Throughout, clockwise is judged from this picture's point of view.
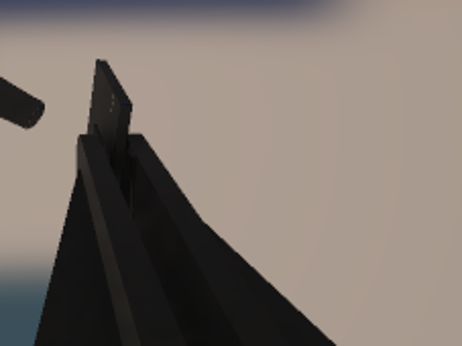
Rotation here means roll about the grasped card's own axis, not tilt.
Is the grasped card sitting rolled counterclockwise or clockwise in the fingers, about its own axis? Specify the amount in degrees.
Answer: Clockwise, 6.2°
